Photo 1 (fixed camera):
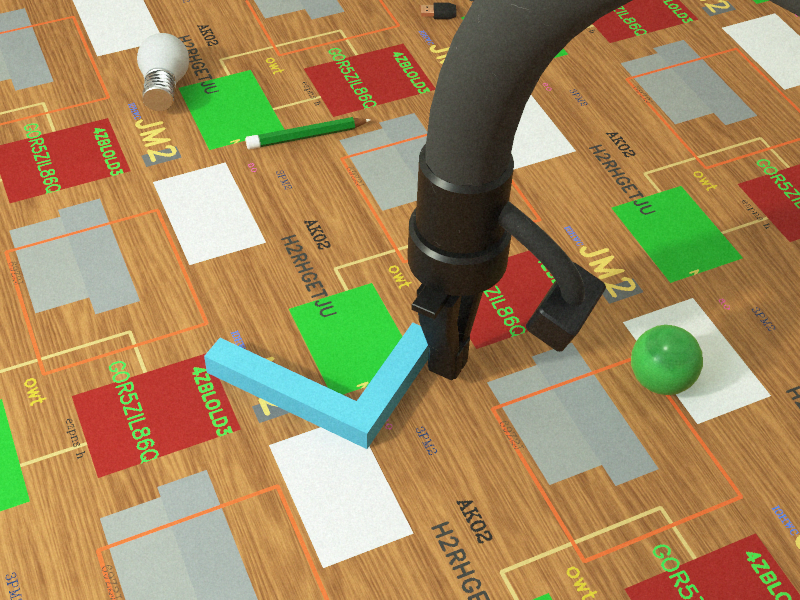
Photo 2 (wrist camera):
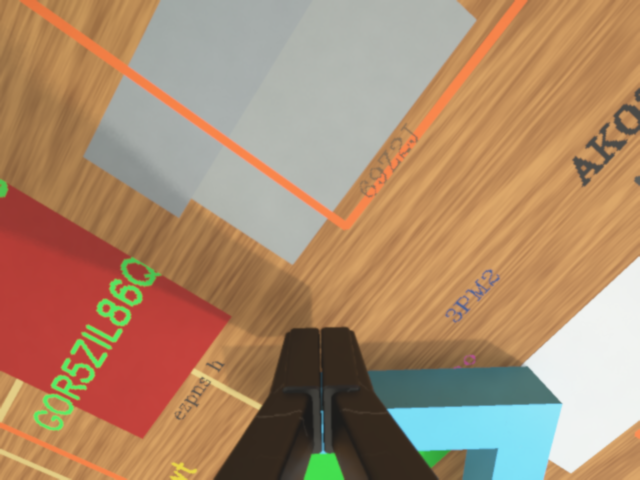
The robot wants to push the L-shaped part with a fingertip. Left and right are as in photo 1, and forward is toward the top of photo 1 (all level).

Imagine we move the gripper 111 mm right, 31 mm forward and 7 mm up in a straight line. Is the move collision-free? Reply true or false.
true
